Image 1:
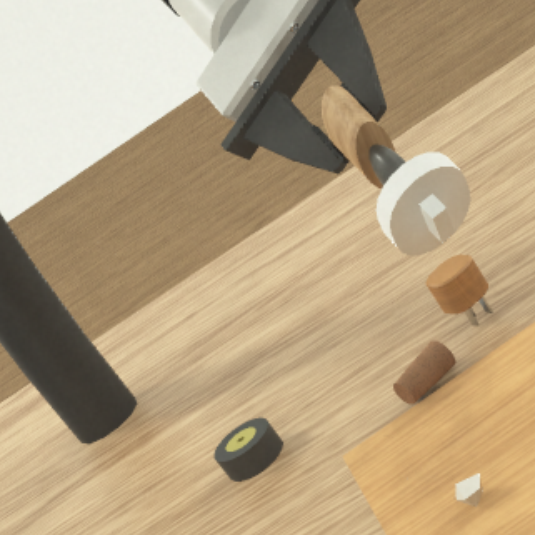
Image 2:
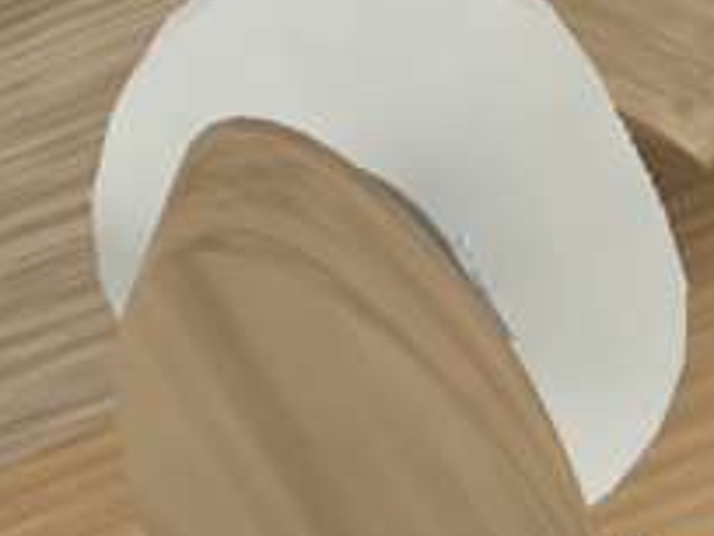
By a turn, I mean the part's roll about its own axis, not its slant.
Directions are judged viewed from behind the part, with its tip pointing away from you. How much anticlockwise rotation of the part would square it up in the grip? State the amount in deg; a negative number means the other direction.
-27
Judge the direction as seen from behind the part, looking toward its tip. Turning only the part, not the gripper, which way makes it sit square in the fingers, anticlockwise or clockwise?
clockwise
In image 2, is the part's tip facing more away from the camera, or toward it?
away
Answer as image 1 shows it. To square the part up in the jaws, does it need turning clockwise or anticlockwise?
anticlockwise
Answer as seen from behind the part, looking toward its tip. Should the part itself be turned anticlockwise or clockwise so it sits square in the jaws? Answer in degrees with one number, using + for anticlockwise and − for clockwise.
-27
